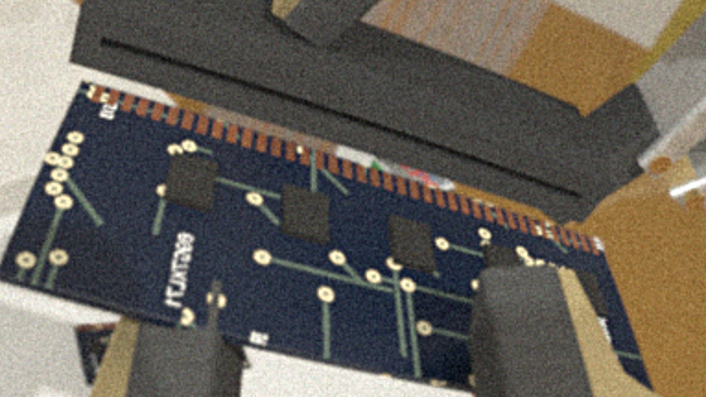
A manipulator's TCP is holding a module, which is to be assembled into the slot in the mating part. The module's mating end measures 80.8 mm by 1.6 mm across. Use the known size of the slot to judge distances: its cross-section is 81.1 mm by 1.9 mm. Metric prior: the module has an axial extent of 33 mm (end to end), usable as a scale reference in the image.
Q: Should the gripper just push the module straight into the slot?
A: Yes. It's lined up and straight, so slide it straight in.
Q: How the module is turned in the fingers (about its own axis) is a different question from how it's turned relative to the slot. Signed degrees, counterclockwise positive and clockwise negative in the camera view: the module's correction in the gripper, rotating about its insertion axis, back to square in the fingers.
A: 25.0°
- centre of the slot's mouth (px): [365, 124]
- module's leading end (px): [368, 169]
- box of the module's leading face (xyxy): [93, 81, 590, 242]
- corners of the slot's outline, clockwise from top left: [112, 39], [576, 192], [570, 200], [109, 50]
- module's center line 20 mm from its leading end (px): [377, 279]
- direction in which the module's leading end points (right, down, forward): [-0.03, -0.67, 0.74]
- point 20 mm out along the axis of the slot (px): [373, 217]
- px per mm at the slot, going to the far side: 5.4
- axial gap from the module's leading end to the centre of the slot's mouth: 10.4 mm
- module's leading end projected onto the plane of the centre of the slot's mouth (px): [365, 125]
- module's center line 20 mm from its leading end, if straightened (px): [377, 279]
